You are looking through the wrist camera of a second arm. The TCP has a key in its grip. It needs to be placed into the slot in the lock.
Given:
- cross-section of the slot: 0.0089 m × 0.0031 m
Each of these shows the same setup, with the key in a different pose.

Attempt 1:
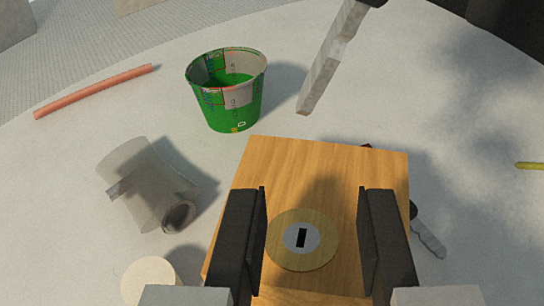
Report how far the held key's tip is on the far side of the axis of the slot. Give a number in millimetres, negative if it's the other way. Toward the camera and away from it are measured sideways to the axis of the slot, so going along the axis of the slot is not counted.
-9.4

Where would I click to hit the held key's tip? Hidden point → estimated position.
[301, 111]

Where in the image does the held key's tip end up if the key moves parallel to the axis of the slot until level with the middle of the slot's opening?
[301, 259]

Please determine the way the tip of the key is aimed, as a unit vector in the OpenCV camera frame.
[-0.36, 0.47, 0.81]

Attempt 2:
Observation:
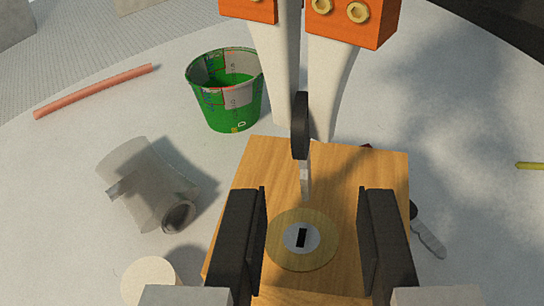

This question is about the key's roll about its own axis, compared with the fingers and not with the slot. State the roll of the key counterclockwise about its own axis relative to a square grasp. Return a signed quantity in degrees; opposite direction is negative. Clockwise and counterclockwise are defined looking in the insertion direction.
23

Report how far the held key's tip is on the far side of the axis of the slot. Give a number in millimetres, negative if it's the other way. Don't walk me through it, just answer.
11.4

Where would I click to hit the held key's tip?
[307, 197]

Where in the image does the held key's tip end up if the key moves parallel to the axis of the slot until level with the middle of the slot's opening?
[306, 213]

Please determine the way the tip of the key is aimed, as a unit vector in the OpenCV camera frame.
[0.02, 0.47, 0.88]

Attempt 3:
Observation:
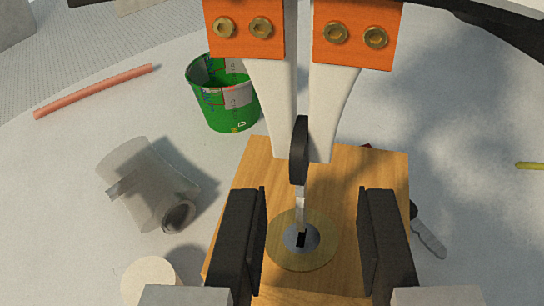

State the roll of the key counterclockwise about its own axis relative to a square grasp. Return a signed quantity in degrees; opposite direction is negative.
0

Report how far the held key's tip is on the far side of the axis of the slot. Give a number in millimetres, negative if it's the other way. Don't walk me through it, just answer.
0.0

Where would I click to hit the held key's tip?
[301, 229]

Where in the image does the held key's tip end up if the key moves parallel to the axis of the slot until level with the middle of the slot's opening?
[301, 237]

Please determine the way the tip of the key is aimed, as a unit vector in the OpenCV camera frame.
[-0.02, 0.57, 0.82]

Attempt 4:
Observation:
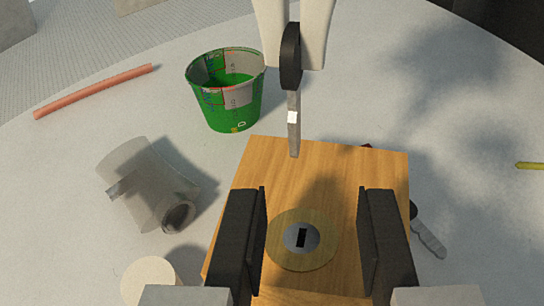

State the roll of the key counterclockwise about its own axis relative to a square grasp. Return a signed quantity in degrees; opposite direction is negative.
0

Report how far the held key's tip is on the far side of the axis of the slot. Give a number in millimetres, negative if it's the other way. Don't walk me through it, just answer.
17.0

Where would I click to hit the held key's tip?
[294, 155]

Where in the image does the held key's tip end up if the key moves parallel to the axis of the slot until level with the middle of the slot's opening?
[295, 202]

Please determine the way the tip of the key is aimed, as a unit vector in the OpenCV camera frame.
[-0.02, 0.57, 0.82]

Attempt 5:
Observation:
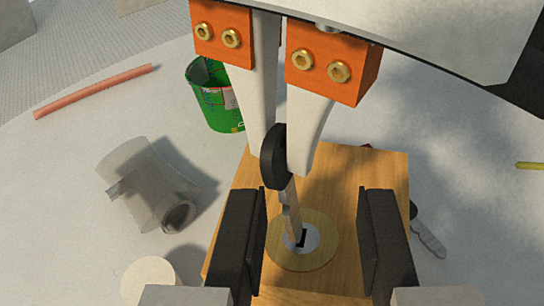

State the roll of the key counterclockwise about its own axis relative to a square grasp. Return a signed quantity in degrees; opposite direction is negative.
9

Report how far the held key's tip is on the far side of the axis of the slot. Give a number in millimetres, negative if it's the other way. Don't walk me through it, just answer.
-2.3

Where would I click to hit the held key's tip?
[296, 240]

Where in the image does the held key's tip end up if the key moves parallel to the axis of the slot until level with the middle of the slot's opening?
[296, 242]

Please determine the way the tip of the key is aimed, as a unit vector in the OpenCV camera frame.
[0.10, 0.65, 0.75]

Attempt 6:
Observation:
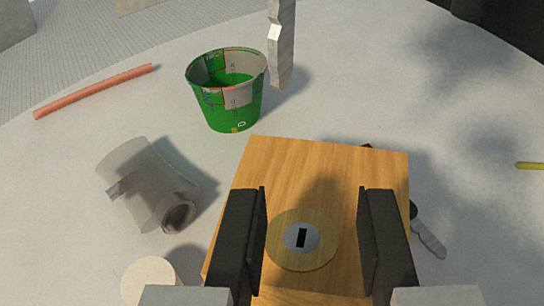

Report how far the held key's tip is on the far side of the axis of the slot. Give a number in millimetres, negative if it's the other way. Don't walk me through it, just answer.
9.2

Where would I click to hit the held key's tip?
[280, 87]

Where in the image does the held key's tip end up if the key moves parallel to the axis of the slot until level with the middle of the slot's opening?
[287, 218]

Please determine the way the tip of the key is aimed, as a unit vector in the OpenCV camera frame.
[-0.07, 0.48, 0.87]

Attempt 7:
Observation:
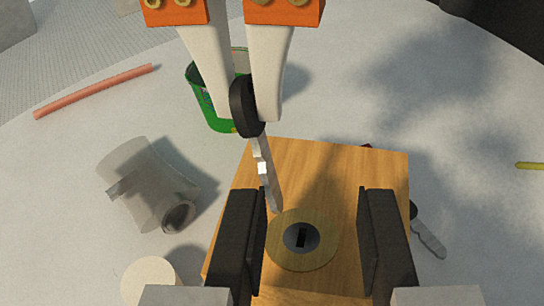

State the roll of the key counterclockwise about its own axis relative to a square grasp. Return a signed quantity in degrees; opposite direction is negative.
-2

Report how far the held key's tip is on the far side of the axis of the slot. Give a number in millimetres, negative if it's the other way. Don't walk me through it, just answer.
1.8

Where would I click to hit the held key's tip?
[278, 212]

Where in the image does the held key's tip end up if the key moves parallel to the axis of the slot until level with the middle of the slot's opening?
[280, 234]

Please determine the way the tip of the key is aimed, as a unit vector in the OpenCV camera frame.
[0.18, 0.79, 0.59]

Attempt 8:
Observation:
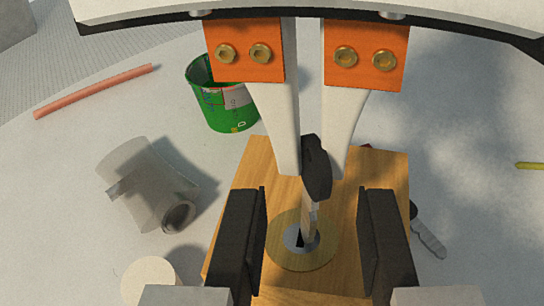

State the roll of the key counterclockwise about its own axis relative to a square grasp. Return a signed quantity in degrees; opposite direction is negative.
29

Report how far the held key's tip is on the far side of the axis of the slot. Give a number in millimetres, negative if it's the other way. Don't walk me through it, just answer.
-1.1

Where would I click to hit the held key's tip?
[306, 239]

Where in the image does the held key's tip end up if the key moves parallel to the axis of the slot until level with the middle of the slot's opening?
[306, 240]

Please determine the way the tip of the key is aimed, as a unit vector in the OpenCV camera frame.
[-0.06, 0.57, 0.82]
